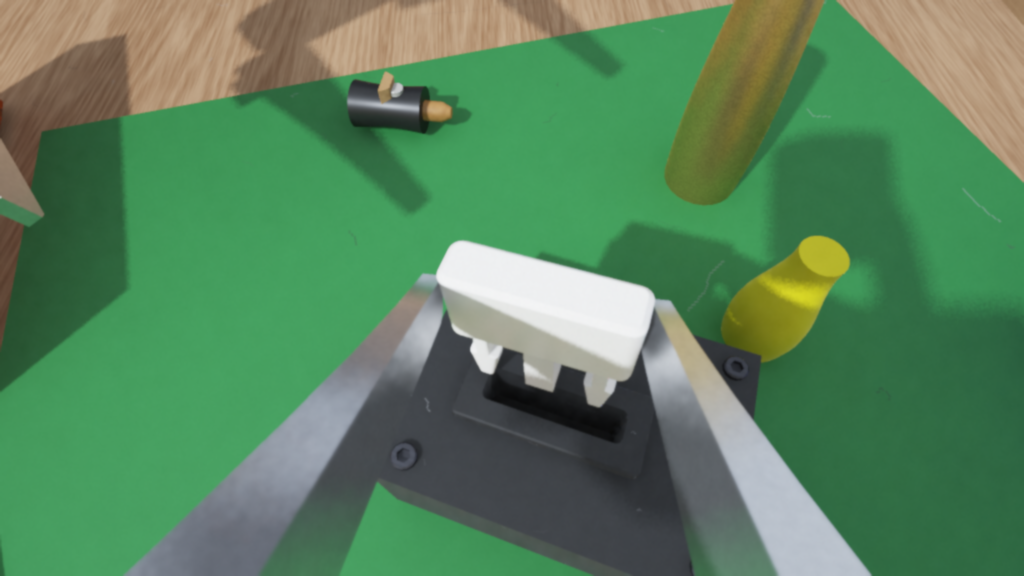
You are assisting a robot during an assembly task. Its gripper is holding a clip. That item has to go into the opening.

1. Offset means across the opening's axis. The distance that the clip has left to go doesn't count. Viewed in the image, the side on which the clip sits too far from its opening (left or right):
Left

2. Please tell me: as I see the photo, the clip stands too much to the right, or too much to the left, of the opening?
Too much to the left

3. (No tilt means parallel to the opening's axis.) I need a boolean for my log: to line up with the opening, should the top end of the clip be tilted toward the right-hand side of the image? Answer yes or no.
yes

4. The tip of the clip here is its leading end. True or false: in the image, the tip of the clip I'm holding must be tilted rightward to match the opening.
False

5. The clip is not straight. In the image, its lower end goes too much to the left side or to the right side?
right

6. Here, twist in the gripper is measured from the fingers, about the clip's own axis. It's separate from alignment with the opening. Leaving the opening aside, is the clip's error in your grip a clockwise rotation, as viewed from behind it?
Yes

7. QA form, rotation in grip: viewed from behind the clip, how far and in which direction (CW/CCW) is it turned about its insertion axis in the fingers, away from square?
13° CW

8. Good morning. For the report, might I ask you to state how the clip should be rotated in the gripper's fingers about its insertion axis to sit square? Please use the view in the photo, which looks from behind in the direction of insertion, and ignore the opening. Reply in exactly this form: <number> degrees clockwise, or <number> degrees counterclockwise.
13 degrees counterclockwise

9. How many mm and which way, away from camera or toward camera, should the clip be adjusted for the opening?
5 mm toward the camera.
